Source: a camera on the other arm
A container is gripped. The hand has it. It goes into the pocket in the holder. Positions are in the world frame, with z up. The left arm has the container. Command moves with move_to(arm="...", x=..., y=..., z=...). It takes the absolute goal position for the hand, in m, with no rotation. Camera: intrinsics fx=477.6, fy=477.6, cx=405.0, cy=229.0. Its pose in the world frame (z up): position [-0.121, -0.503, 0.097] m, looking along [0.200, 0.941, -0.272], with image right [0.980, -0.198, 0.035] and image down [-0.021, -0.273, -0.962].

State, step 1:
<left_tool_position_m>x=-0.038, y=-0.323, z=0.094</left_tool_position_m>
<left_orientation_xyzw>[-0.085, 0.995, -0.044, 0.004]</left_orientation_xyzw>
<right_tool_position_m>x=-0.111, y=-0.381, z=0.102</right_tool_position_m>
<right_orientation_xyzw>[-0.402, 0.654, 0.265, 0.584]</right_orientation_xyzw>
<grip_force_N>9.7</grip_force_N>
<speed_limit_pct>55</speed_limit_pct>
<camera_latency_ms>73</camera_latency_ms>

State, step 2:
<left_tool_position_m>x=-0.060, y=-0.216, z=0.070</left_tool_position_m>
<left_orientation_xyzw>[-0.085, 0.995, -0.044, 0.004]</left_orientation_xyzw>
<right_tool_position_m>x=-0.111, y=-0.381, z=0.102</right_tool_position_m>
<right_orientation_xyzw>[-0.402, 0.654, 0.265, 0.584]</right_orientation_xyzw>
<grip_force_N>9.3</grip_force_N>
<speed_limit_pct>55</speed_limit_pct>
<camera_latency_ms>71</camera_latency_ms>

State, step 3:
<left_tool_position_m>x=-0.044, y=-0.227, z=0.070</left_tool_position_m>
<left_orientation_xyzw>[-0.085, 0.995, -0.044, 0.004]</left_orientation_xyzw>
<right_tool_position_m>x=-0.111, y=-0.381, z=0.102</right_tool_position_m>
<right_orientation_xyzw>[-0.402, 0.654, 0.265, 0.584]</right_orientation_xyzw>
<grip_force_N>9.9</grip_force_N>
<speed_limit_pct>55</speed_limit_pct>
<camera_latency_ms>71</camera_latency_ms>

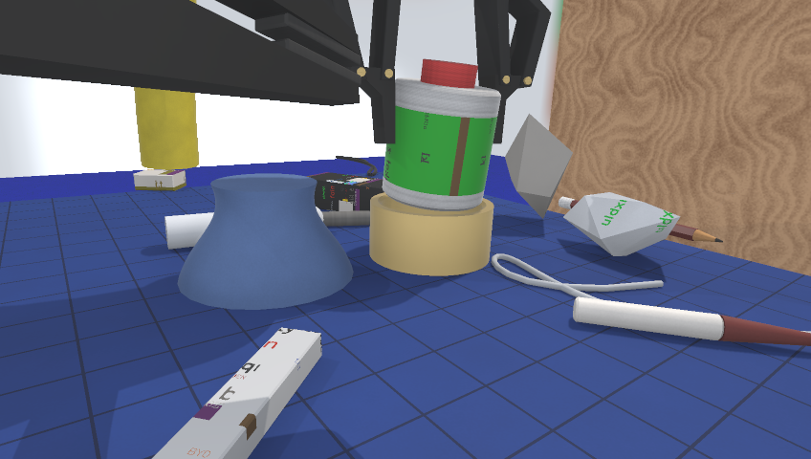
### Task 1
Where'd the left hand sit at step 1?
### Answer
x=-0.038, y=-0.323, z=0.094
